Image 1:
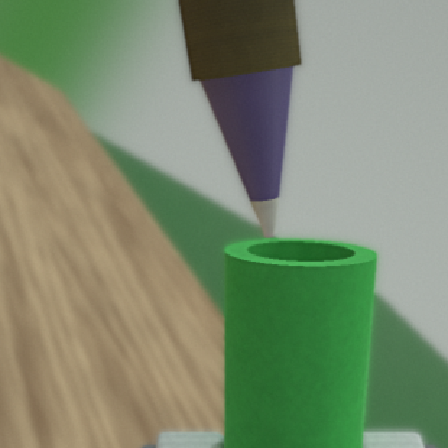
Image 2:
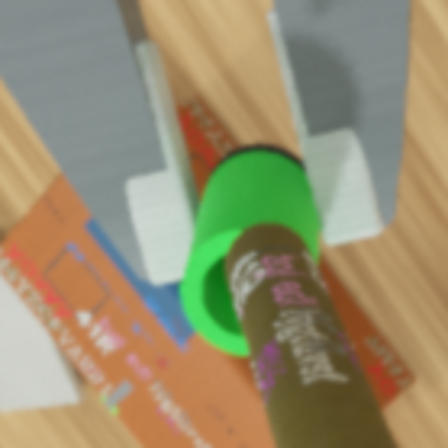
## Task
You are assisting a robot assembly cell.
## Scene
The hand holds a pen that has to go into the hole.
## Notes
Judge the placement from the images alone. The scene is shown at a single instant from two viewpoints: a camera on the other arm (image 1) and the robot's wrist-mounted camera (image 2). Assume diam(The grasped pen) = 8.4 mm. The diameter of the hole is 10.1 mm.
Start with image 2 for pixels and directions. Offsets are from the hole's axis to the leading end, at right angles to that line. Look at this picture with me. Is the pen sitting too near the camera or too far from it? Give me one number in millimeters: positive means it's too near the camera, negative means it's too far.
+7.9 mm

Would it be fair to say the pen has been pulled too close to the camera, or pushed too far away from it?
pulled

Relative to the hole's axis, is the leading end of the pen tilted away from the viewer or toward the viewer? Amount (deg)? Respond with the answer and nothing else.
6° away

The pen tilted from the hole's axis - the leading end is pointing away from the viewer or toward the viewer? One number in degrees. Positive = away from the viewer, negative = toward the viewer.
6

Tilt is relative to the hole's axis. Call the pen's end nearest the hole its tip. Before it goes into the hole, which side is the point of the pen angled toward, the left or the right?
It's angled toward the left.

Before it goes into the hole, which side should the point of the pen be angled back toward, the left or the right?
It should be angled back toward the right.
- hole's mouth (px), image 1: [300, 250]
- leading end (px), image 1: [269, 236]
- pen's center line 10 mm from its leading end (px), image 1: [251, 104]
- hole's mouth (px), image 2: [248, 294]
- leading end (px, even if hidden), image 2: [257, 231]
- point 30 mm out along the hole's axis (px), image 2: [227, 415]
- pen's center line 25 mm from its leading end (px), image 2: [283, 304]
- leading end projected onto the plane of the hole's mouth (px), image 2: [258, 224]
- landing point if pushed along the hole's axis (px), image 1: [269, 266]

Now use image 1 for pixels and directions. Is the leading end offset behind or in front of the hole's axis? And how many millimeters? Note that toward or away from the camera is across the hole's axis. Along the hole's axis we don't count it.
7.5 mm in front

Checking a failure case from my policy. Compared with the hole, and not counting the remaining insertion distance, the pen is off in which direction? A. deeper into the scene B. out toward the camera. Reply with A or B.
B

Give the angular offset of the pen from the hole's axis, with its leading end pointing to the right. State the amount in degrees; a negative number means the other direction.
9

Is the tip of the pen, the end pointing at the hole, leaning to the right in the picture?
Yes

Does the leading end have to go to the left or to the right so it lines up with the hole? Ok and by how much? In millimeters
2.7 mm right

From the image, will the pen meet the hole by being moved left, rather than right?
No
